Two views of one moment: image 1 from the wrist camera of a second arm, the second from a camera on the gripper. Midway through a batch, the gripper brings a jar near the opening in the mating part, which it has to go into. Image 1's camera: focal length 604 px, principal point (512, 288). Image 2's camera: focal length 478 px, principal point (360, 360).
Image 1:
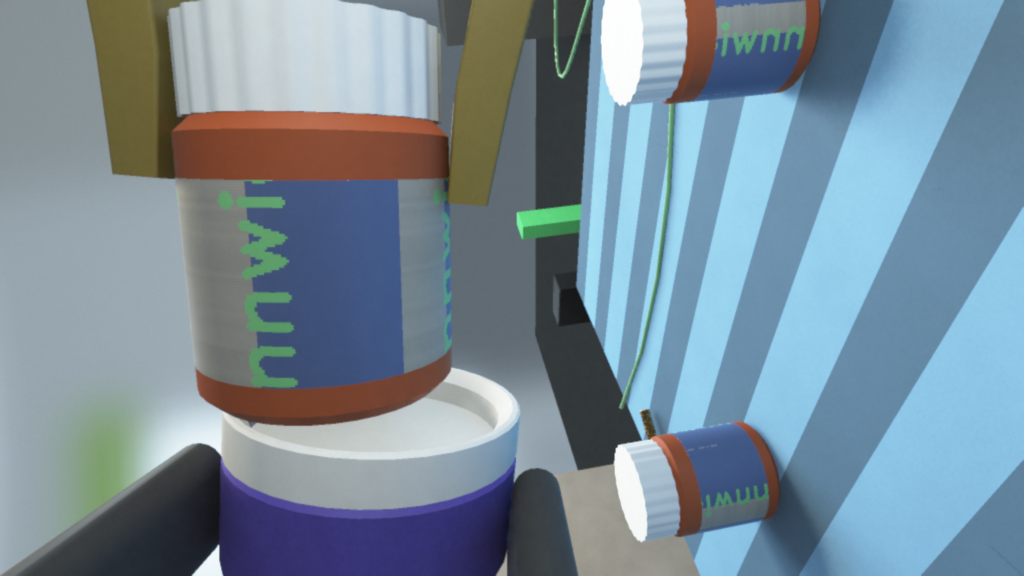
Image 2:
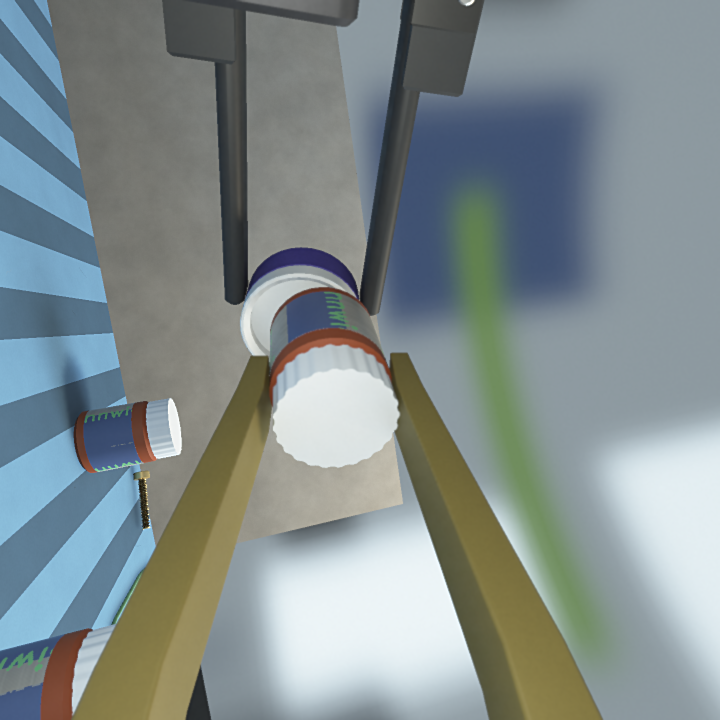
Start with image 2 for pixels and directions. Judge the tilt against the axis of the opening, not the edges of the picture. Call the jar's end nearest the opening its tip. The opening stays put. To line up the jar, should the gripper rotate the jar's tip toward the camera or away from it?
Rotate the tip 3° toward the camera.
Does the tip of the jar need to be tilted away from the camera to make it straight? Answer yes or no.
no
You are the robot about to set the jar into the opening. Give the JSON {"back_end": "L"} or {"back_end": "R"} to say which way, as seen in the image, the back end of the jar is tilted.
{"back_end": "R"}
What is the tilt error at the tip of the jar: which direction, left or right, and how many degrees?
Left, 5°
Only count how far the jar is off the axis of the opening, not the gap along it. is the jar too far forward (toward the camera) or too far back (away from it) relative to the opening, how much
too far forward, 1.0 mm
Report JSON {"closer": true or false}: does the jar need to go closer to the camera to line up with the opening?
{"closer": false}
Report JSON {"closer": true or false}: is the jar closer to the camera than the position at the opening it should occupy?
{"closer": true}
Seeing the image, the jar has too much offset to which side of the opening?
The right
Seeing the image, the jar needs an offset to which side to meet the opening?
The left
